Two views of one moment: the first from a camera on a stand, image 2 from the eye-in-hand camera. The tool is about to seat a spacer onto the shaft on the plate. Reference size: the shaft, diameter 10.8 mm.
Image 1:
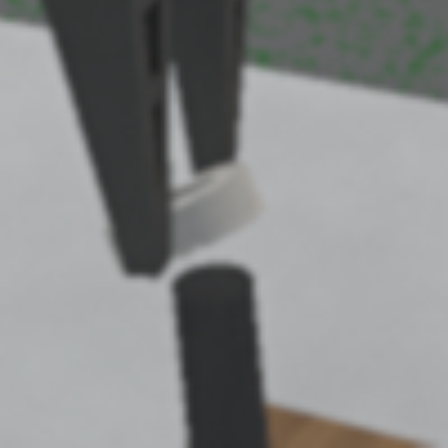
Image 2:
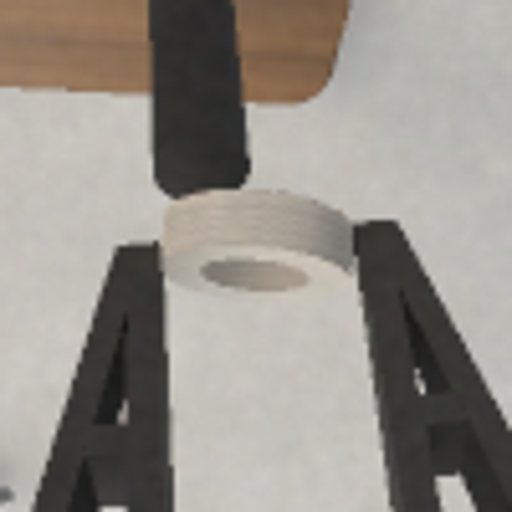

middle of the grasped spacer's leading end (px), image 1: (193, 240)
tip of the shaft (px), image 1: (212, 282)
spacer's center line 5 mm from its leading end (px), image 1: (177, 203)
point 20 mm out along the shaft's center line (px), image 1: (198, 139)
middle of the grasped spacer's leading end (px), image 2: (259, 221)
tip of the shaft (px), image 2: (201, 170)
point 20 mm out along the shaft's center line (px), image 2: (210, 309)
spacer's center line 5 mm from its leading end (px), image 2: (255, 267)
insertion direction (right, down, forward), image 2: [-0.04, -0.79, 0.61]
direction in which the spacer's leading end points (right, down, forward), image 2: [0.09, -0.97, 0.22]
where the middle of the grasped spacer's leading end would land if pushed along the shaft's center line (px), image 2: (253, 162)
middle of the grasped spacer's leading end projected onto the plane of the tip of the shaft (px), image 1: (199, 305)
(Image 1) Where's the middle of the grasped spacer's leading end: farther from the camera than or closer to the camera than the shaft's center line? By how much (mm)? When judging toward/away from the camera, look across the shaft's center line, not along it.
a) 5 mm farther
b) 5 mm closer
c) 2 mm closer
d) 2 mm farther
b
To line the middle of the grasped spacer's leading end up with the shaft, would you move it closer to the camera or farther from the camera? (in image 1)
farther
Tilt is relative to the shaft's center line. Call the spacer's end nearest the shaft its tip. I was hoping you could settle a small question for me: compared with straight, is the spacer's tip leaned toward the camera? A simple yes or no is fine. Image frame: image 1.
Yes
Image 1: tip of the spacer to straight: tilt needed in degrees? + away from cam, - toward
+19°
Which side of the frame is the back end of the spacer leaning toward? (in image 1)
Left
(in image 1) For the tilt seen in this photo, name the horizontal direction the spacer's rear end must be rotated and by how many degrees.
Right, 18°
